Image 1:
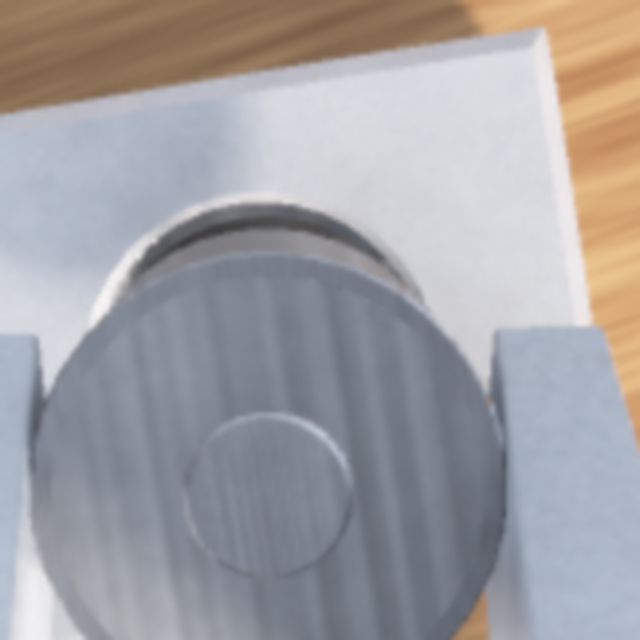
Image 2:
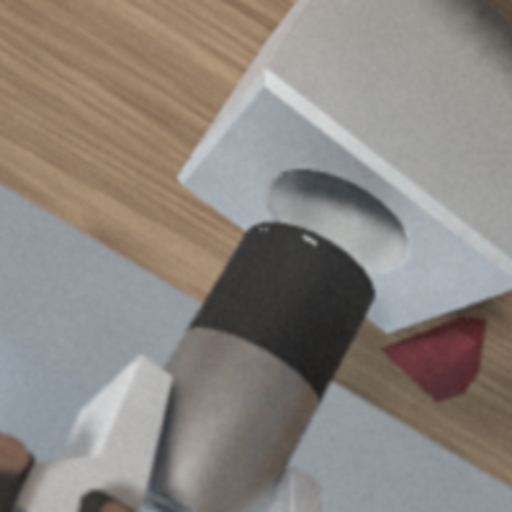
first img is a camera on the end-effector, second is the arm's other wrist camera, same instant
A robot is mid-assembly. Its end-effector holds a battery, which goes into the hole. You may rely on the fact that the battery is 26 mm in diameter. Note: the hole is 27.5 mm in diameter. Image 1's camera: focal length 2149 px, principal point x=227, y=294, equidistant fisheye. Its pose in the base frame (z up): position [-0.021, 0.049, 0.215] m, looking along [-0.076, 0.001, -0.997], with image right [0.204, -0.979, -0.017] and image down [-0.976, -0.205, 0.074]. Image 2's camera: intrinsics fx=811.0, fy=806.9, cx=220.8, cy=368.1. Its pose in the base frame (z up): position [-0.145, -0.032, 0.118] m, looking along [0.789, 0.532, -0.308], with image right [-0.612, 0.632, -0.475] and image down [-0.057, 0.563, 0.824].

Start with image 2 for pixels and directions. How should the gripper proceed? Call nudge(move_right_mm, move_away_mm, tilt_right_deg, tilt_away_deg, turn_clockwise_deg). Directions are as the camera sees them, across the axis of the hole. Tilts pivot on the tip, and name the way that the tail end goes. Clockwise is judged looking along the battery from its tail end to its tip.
nudge(0.4, 0.2, 0, 0, 0)
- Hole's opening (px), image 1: x=261, y=370
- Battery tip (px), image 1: x=267, y=385
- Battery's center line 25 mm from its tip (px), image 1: x=267, y=429
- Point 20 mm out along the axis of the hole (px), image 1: x=261, y=400
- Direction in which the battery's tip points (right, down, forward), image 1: [0.02, -0.07, 1.00]
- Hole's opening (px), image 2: x=335, y=224
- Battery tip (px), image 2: x=308, y=268
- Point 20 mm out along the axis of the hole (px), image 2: x=286, y=312
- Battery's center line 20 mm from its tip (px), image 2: x=257, y=359
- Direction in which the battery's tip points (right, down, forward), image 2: [0.47, -0.82, 0.31]
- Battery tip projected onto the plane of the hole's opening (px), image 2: x=333, y=223
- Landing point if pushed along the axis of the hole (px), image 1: x=266, y=370
